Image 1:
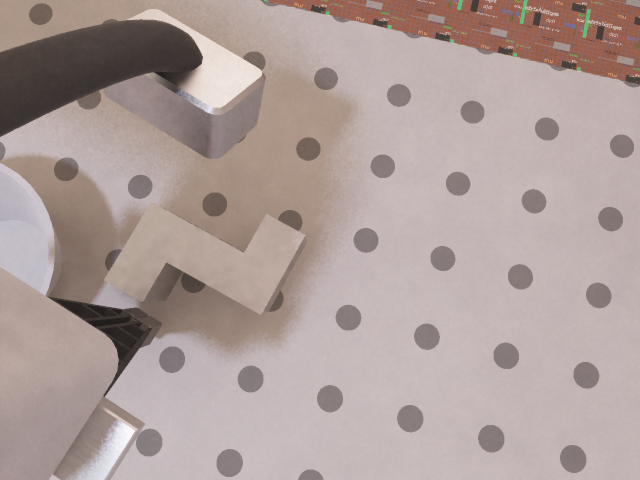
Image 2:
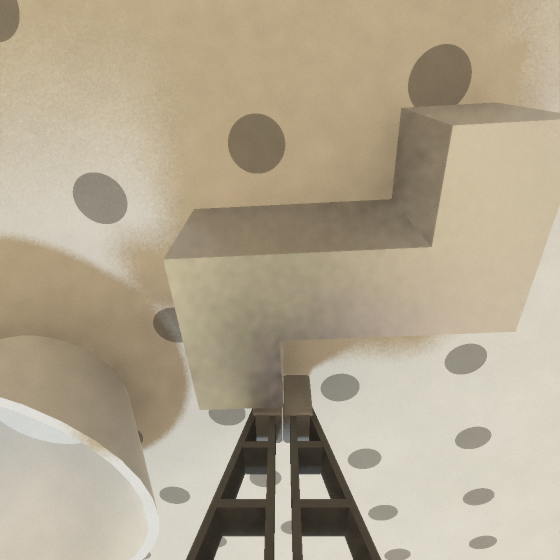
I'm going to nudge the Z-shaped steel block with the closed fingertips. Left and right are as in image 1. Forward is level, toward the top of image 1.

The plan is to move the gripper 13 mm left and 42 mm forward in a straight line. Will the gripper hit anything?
Yes
